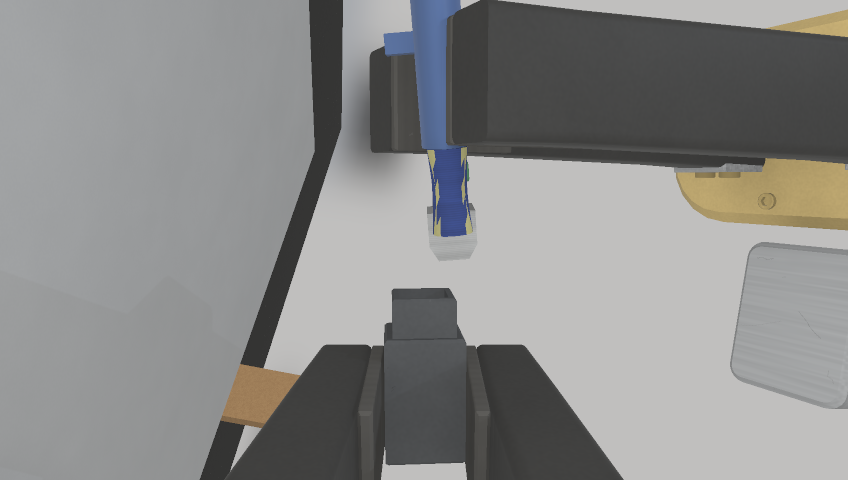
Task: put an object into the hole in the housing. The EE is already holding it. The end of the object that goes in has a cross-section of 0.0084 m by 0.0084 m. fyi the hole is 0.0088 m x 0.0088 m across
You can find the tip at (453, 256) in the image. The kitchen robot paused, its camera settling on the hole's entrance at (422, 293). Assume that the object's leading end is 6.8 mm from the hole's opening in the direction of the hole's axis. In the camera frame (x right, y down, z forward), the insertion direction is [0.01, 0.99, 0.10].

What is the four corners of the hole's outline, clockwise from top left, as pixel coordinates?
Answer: (398, 289), (444, 288), (448, 297), (399, 298)
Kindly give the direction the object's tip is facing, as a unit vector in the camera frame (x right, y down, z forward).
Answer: [0.08, 0.97, 0.21]
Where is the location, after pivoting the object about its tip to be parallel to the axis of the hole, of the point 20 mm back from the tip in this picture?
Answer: (453, 146)
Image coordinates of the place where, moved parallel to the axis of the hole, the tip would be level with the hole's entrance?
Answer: (453, 293)
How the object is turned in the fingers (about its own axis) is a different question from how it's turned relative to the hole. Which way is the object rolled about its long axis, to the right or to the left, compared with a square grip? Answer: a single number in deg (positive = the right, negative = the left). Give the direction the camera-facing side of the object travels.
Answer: -28
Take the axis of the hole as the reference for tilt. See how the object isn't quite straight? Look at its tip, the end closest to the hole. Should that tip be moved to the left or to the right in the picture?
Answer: Left
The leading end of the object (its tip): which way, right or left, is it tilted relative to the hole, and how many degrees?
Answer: Right, 4°
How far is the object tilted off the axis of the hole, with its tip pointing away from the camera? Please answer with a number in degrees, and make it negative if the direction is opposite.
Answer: +7
